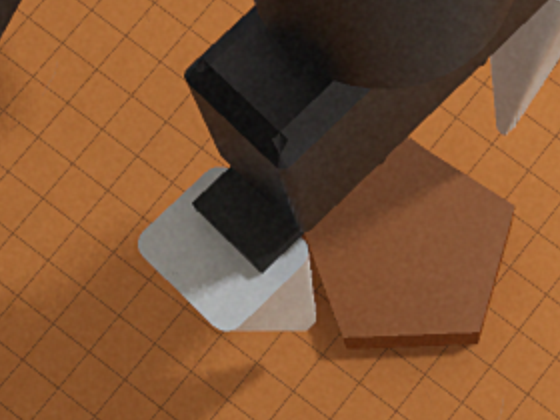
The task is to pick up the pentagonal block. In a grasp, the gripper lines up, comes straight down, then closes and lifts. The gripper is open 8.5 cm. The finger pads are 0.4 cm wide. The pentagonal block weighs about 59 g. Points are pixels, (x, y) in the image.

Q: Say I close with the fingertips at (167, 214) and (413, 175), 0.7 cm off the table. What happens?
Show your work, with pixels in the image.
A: Way in: a finger hits the pentagonal block at (413, 158).
Answer: A finger hits the pentagonal block on the way in.
